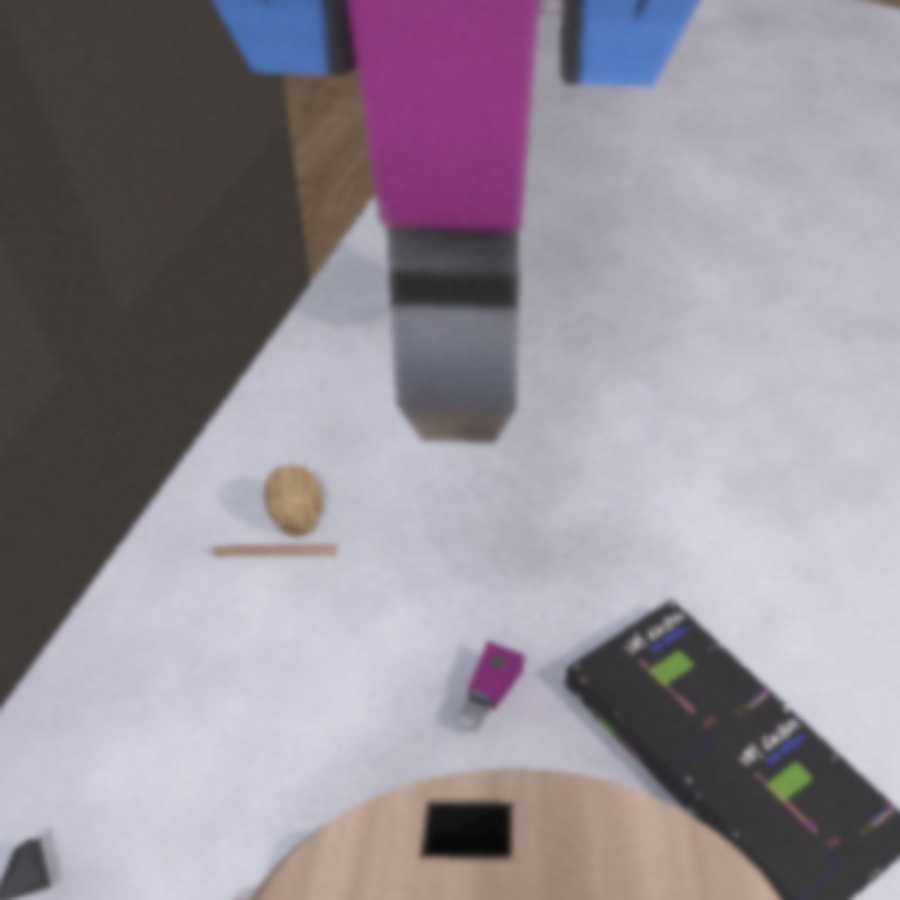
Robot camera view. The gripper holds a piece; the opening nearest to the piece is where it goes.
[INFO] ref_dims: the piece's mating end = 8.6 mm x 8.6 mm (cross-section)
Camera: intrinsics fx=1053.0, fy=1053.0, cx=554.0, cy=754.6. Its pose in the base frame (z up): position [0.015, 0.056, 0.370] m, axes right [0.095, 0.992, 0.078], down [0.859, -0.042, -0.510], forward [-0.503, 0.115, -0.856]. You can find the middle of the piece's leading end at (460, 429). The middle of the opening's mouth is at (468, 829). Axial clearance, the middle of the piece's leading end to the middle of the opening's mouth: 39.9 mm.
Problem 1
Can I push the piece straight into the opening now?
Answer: Yes. It's lined up and straight, so guide it straight in.

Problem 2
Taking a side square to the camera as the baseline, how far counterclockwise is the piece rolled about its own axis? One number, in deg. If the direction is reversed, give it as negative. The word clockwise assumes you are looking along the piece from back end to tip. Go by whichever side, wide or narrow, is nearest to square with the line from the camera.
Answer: -3.7

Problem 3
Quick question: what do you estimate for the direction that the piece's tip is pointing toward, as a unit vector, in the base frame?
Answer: [0.39, 0.00, -0.92]

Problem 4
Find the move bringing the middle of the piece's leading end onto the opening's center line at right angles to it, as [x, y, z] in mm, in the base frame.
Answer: [0.0, 0.0, 0.0]

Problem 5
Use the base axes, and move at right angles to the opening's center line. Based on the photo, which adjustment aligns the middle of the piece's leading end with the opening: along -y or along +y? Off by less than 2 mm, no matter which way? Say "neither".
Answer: neither

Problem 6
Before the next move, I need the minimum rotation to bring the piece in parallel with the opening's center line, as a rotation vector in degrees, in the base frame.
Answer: [0, 0, 0]
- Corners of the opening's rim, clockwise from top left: (427, 800), (513, 802), (511, 859), (419, 858)
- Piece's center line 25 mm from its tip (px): (453, 32)
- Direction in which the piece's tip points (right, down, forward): [-0.03, 0.81, 0.59]
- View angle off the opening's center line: 49.7 degrees
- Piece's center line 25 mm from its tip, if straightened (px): (453, 32)
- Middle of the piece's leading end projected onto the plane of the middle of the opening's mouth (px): (468, 829)
